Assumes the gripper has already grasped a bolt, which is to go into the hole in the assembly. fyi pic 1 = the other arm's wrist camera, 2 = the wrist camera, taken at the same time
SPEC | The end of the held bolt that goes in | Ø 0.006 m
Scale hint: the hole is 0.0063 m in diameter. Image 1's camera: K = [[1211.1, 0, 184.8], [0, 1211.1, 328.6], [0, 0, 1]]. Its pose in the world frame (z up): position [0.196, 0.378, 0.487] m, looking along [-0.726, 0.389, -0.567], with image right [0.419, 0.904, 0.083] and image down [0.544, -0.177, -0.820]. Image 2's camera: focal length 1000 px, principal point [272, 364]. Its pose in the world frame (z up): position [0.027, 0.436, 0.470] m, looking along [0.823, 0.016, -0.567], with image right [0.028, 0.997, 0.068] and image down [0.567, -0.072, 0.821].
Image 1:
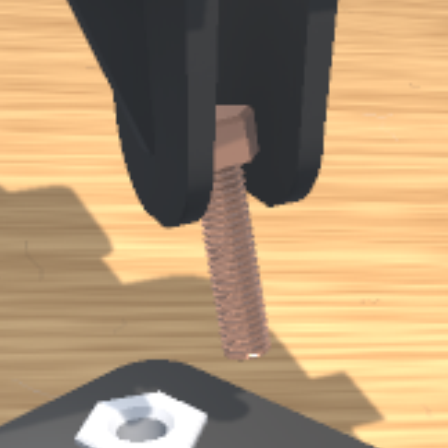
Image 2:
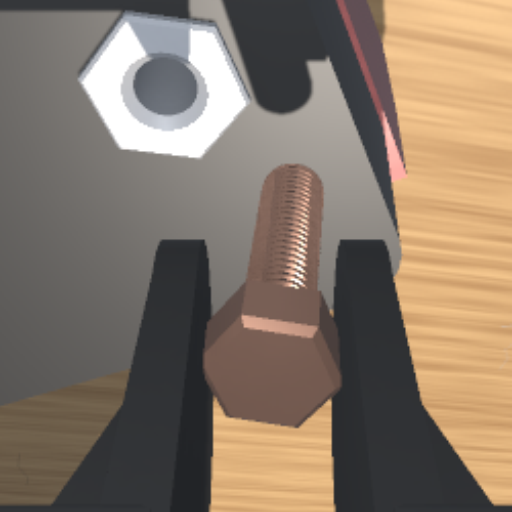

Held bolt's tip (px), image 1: [247, 350]
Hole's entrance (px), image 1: [141, 423]
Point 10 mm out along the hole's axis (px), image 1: [135, 351]
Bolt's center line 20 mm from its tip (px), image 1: [220, 190]
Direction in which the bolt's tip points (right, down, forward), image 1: [0.17, 0.92, 0.35]
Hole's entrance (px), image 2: [164, 93]
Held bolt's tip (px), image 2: [293, 190]
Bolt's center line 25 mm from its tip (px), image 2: [273, 347]
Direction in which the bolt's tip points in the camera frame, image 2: [0.07, -0.60, 0.79]
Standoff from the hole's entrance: 9.3 mm
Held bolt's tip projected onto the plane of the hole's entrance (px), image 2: [291, 136]
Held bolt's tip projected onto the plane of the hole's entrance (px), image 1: [249, 417]

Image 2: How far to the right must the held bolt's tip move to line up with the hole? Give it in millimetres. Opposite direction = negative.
-12.7

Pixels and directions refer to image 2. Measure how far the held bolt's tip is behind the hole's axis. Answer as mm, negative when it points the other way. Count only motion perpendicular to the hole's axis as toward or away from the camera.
3.8

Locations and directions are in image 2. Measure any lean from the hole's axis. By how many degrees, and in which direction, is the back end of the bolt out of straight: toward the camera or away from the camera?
7.9°, toward the camera

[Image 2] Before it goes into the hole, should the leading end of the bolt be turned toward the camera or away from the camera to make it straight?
toward

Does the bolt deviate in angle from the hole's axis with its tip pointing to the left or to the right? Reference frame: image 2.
Right

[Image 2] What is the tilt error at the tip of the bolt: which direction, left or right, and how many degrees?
Right, 4.9°
